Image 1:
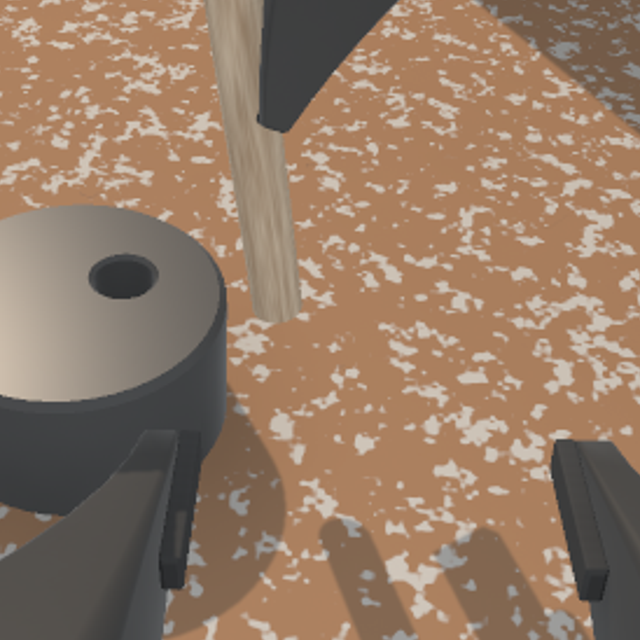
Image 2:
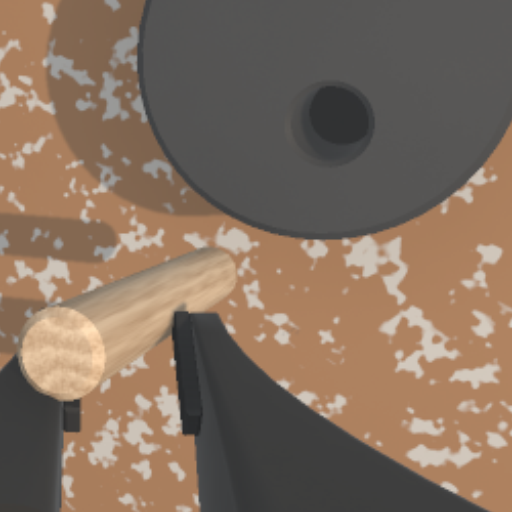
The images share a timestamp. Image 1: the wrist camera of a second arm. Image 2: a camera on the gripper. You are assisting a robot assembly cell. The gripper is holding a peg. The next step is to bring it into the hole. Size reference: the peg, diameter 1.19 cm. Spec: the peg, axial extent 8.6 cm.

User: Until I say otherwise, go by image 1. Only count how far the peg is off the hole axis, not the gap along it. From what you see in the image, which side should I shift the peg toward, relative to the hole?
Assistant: The left

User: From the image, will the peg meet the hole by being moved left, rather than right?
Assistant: Yes

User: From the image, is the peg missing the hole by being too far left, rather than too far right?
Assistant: No

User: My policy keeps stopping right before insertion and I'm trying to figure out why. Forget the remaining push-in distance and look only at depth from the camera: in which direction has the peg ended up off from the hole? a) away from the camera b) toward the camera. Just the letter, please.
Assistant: b

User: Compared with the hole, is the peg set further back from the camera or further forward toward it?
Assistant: Further forward

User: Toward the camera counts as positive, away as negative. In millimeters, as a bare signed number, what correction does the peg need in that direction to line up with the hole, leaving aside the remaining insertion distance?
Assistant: -14.2

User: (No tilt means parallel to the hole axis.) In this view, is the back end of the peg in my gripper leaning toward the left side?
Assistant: Yes

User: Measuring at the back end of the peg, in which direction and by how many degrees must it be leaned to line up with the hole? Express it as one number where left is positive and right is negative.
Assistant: -8°

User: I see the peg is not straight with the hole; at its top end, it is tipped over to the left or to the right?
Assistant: It is tipped to the left.
